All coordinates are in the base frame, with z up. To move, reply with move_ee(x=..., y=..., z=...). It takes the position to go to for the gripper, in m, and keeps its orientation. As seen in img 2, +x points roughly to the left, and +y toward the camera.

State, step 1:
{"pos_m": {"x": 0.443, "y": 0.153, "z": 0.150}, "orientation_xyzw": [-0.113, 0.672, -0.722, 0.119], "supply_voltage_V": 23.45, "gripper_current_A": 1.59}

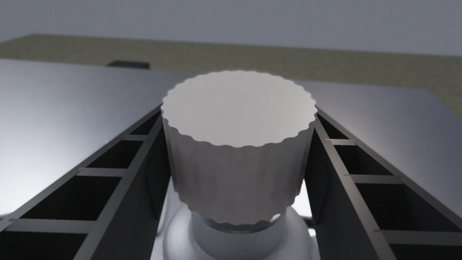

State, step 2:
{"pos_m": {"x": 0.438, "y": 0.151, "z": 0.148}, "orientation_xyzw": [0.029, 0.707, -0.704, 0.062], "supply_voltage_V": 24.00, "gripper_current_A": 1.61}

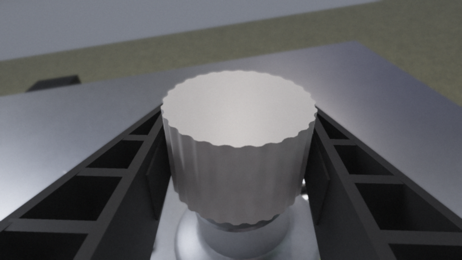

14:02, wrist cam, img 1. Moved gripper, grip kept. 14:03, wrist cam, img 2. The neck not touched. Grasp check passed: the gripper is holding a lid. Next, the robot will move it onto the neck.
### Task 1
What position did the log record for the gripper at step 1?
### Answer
{"x": 0.443, "y": 0.153, "z": 0.150}
